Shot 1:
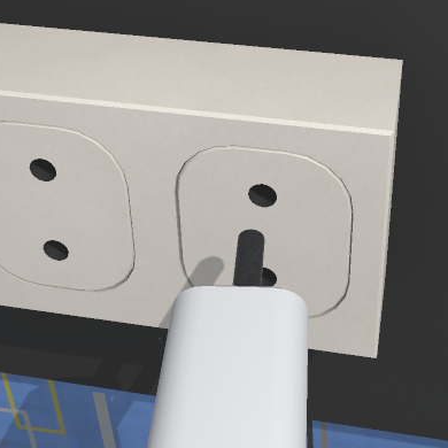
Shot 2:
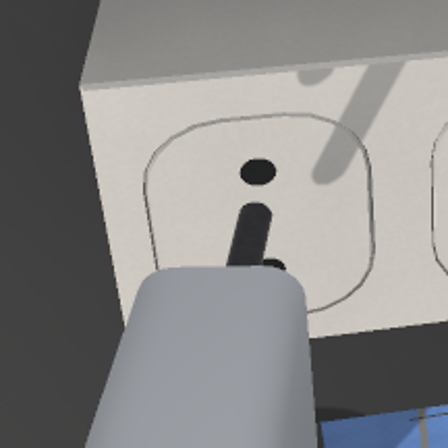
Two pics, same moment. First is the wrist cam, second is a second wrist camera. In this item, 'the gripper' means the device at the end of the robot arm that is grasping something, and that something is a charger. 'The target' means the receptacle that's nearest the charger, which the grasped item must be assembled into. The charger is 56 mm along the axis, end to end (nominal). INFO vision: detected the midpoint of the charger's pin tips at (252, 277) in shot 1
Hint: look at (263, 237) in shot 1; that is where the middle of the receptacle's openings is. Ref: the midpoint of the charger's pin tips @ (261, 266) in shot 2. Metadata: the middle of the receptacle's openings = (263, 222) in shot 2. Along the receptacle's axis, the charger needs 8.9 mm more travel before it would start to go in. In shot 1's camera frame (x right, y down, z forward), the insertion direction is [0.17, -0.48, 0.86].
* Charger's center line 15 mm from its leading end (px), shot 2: (242, 358)

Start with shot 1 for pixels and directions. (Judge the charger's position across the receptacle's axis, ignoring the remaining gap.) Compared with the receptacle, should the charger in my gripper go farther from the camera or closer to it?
It should go closer to the camera.
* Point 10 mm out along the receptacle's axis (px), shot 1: (251, 278)

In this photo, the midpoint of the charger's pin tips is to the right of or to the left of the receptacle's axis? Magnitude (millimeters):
Right, 0.2 mm

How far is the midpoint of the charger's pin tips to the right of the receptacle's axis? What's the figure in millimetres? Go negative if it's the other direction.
0.2

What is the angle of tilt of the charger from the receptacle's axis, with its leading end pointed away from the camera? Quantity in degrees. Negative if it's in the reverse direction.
-1
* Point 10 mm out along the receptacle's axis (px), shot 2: (262, 278)
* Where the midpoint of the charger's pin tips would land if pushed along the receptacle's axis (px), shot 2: (262, 217)

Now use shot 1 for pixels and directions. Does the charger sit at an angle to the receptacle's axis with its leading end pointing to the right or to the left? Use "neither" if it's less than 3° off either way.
Left

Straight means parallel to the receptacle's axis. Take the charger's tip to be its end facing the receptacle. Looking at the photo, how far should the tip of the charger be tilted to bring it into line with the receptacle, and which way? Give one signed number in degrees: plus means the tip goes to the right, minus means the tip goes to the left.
8°
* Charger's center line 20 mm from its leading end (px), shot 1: (243, 379)
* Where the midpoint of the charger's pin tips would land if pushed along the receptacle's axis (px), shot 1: (263, 241)
